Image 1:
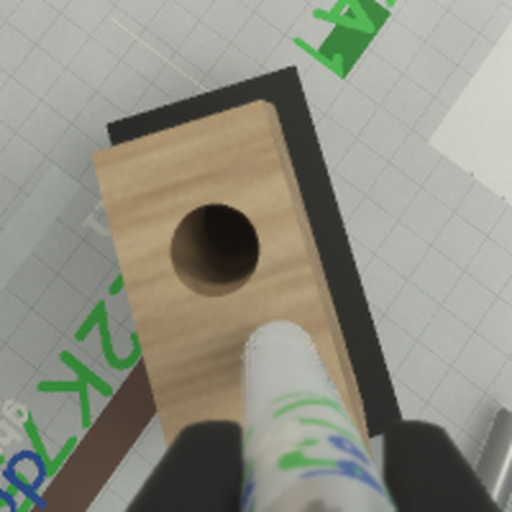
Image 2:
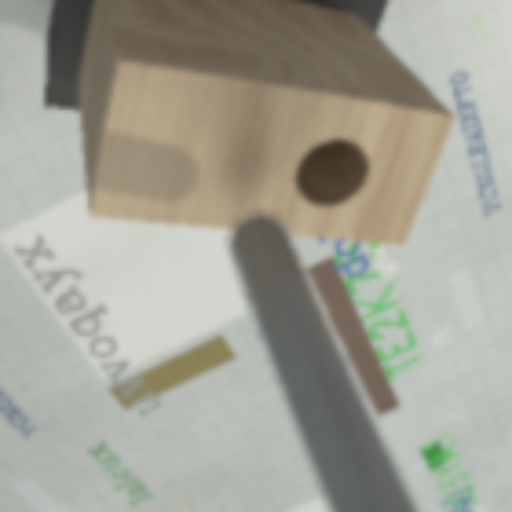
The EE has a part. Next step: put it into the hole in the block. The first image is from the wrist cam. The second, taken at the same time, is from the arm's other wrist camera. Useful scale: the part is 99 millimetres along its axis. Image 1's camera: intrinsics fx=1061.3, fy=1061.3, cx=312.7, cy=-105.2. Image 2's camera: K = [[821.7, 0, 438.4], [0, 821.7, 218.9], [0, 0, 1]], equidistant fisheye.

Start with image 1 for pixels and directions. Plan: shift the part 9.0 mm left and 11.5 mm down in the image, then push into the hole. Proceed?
No. That move goes the wrong way. Swing the part's tail end 4 degrees left and 4 degrees down in the image, pivoting on its tip. Shift the part 9.0 mm left and 11.5 mm up in the image. Then push it straight in.
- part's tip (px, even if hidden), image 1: [279, 360]
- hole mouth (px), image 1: [214, 249]
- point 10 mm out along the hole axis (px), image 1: [207, 259]
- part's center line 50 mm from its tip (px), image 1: [302, 460]
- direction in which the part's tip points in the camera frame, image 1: [-0.07, 0.27, 0.96]
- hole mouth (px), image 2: [332, 173]
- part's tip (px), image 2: [255, 232]
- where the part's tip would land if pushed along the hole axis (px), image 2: [239, 193]
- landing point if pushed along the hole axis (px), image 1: [282, 342]
